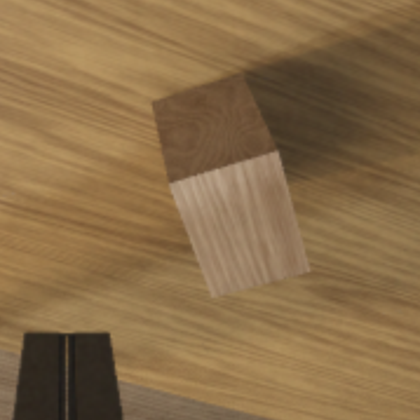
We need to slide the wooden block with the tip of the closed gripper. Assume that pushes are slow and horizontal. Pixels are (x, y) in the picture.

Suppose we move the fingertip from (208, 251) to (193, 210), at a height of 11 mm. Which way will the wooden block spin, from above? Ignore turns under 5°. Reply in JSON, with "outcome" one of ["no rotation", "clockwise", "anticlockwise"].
{"outcome": "clockwise"}
